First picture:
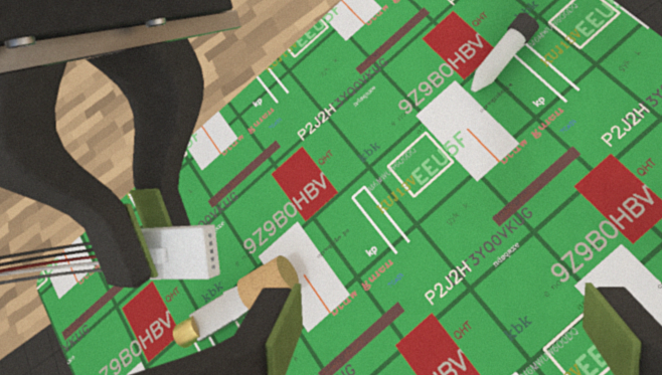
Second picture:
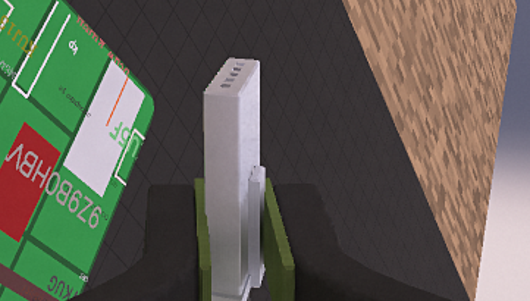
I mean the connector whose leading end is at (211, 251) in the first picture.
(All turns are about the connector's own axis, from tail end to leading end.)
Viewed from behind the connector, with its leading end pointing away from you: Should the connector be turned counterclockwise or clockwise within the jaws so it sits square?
Clockwise

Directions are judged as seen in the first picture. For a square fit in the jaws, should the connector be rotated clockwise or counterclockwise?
Counterclockwise
